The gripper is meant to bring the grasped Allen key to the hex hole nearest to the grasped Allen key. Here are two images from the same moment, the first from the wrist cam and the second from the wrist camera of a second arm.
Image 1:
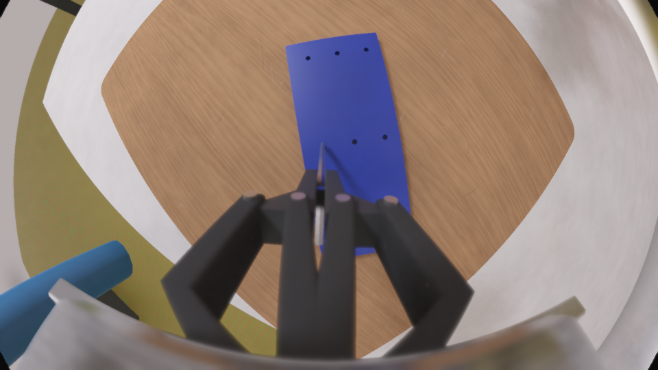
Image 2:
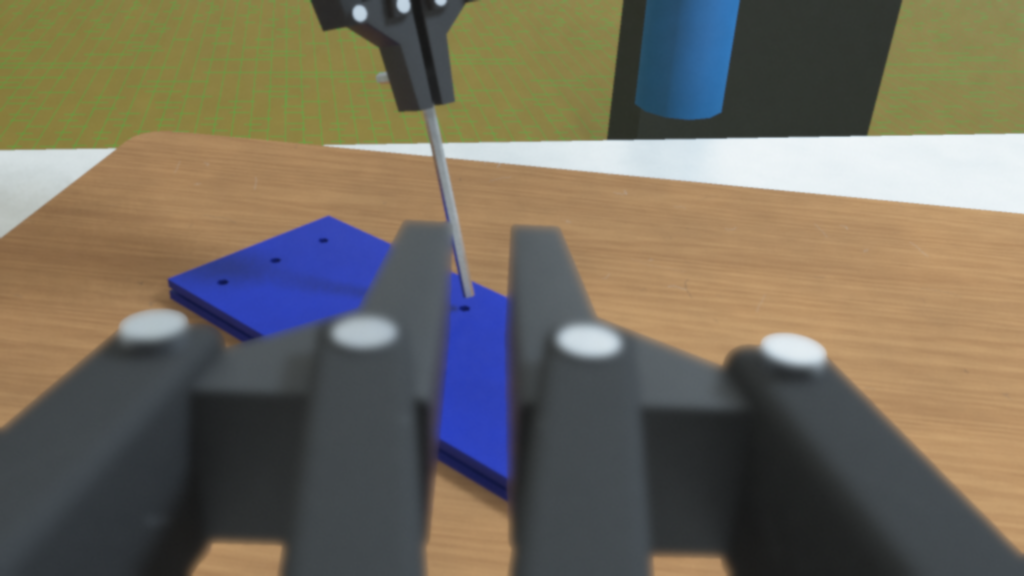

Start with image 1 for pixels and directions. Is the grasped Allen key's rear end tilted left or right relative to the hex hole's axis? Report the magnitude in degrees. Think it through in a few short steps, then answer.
Tip at x=322, y=144
50 mm back along its center line: x=321, y=169
If it were straight, that would be at x=316, y=137
The difference has a component of 4.6 px right
At about 2.03 px/mm, that's 4.6 / 2.03 = 2.3 mm
Its rear end leans asin(2.3 / 50) = 3° that way, so its tip points left
Final answer: Right, 3°

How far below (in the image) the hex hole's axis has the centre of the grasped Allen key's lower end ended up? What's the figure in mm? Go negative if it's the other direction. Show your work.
Tip at x=322, y=144, hex hole at x=323, y=147
Gap along the axis ≈ 5.4 mm
Pushed straight in, it lands at x=323, y=144
Its miss has a component of 2.3 px up in the image
Scale that way ≈ 1.37 px/mm
Offset = 2.3 / 1.37 = 1.7 mm
Final answer: -1.7

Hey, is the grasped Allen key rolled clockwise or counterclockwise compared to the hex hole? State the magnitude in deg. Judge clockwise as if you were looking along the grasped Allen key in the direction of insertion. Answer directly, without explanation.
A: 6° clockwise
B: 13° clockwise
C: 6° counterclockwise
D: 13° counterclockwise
B

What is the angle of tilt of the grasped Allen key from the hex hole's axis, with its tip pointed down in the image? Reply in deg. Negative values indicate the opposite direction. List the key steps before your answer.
Tip at x=322, y=144
50 mm back along its center line: x=321, y=169
If it were straight, that would be at x=316, y=137
The difference has a component of 32.3 px down in the image
At about 2.03 px/mm, that's 32.3 / 2.03 = 15.9 mm
Its rear end leans asin(15.9 / 50) = 19° that way, so its tip points up in the image
Final answer: -19
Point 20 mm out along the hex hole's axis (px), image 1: x=321, y=145
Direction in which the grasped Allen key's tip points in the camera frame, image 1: [-0.01, -0.42, 0.91]
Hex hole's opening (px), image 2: x=464, y=308
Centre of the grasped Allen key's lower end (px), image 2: x=468, y=296
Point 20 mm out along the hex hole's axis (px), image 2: x=466, y=256
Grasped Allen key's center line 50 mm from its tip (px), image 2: x=437, y=151
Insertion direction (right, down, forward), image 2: [-0.06, 0.87, 0.49]
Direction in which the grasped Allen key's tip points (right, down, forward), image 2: [0.19, 0.94, 0.29]
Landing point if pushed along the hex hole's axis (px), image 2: x=468, y=310
